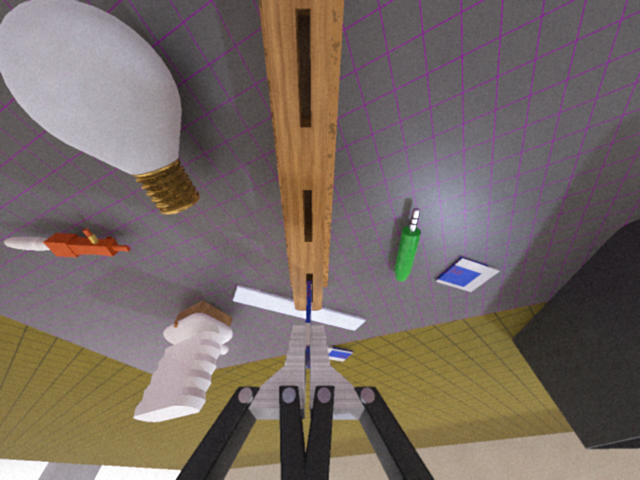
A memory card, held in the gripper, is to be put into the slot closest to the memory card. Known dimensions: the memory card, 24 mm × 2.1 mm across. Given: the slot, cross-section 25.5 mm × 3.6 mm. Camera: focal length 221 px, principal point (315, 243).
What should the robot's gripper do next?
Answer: It's lined up and straight, so guide it straight in.
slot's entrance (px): (309, 288)
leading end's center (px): (309, 295)
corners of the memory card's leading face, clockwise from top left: (307, 280), (311, 280), (311, 307), (308, 307)
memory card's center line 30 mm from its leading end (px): (308, 352)
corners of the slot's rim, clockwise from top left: (305, 273), (312, 273), (313, 302), (307, 302)
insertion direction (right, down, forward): [0.00, -0.65, 0.76]
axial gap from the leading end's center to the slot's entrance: 4.0 mm
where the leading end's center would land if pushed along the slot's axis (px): (309, 288)
